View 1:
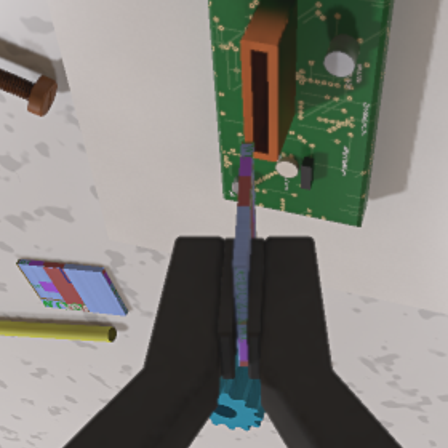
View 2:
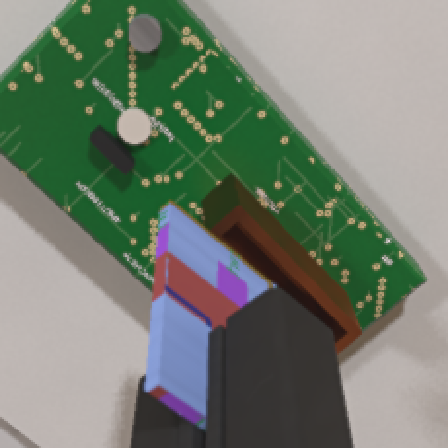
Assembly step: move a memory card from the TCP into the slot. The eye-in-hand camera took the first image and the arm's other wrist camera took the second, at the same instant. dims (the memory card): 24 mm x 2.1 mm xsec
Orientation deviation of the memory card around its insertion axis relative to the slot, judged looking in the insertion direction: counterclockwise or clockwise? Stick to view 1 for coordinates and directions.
counterclockwise
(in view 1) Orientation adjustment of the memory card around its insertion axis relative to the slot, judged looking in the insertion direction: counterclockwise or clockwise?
clockwise
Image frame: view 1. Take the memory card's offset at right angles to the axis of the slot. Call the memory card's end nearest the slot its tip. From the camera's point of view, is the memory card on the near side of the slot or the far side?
The far side.
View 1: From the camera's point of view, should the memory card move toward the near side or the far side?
Toward the near side.
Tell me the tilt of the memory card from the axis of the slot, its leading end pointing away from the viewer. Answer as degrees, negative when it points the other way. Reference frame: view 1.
13
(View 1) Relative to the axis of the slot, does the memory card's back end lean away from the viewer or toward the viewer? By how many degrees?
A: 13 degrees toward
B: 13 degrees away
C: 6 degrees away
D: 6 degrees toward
A
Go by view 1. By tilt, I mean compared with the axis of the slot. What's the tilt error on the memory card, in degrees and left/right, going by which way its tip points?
11° left
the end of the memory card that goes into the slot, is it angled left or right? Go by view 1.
left
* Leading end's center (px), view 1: (249,192)
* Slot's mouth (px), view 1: (260,105)
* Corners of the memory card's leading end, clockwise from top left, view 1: (241,140), (253,140), (256,239), (246,239)
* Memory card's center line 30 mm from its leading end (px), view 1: (243,311)
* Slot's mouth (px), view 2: (287,285)
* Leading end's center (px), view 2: (230,256)
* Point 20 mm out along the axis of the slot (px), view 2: (306,350)
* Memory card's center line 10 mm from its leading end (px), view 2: (230,307)
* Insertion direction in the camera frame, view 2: [-0.08, -0.52, 0.85]
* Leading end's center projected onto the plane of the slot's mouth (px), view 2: (224,228)
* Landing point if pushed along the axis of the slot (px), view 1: (264,155)
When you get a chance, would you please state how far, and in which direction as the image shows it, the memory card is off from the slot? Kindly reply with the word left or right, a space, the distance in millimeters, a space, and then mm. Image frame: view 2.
left 6.7 mm
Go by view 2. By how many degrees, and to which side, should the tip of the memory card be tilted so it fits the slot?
8° to the left
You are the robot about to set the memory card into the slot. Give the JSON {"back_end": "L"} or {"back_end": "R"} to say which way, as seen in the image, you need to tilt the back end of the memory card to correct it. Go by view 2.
{"back_end": "R"}
